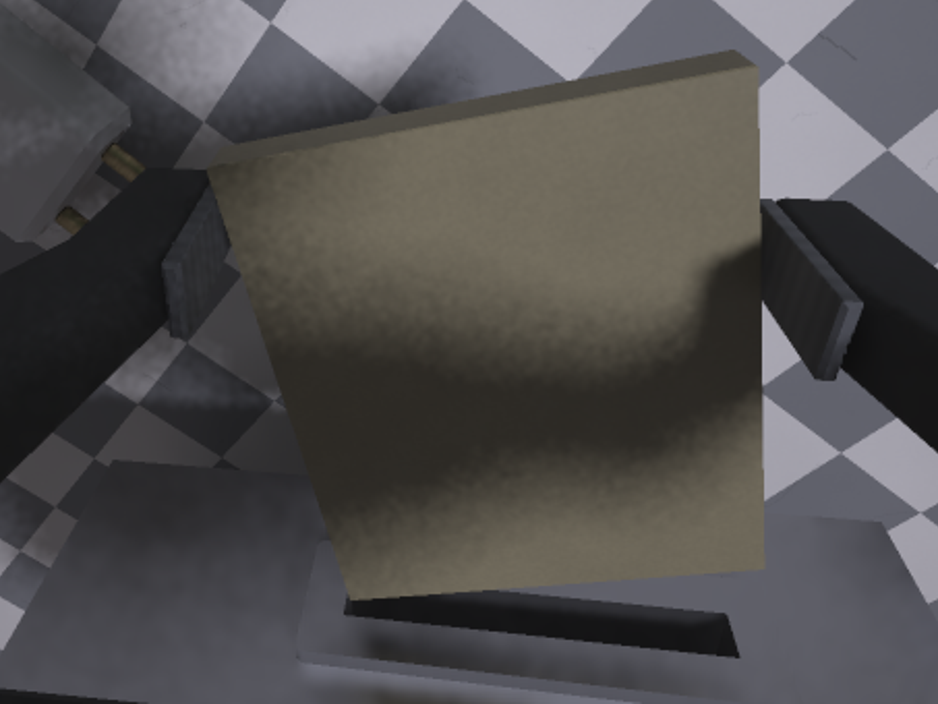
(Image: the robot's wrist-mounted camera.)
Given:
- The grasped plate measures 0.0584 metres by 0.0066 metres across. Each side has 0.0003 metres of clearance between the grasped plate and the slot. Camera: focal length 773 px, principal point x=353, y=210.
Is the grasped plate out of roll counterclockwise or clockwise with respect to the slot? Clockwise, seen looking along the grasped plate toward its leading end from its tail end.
Counterclockwise
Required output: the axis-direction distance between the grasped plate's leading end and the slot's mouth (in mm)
12.7 mm
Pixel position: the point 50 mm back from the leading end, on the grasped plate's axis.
x=493, y=279
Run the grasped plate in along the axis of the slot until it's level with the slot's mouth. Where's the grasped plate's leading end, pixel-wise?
x=539, y=623
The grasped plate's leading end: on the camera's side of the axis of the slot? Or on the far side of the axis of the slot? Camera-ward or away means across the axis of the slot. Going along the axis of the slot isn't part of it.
Camera's side
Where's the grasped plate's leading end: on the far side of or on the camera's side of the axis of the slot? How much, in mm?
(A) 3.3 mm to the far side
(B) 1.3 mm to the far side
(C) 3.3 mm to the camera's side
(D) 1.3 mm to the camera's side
D
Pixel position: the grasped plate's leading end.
x=545, y=567
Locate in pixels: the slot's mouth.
x=532, y=614
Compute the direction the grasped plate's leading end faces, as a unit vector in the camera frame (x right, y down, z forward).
[0.23, 0.88, 0.41]
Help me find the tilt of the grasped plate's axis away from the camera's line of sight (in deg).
39°
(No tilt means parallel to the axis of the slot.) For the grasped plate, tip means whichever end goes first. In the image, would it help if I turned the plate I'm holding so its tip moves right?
No
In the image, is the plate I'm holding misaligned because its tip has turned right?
Yes
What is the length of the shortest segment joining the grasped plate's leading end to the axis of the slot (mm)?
1.7 mm
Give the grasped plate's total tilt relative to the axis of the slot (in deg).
11°
